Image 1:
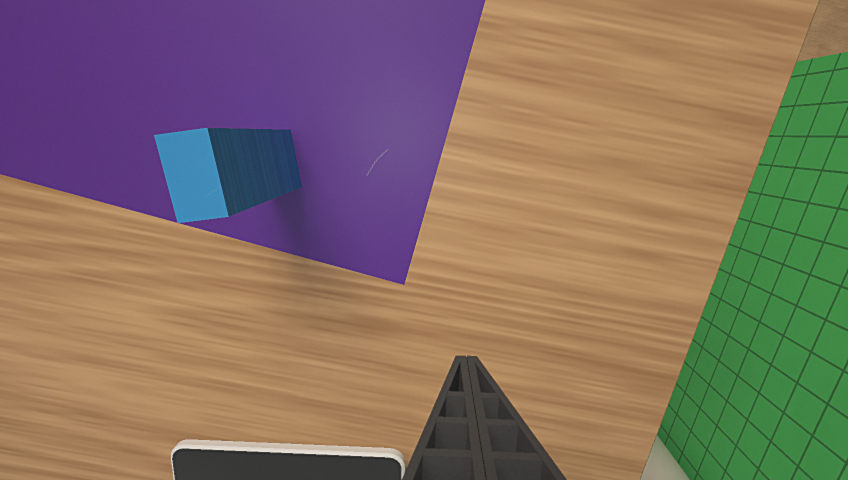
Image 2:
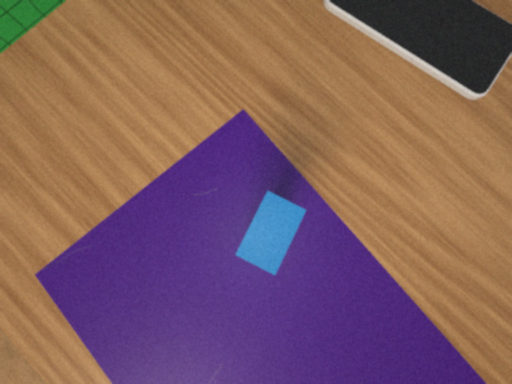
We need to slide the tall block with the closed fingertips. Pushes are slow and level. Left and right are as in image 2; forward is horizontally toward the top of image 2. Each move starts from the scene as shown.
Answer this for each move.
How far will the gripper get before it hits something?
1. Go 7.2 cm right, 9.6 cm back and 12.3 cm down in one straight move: About 11.8 cm
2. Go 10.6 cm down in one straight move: All the way
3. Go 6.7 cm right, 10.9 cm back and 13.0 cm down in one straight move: About 12.1 cm
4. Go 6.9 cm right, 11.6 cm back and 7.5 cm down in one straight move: About 12.1 cm
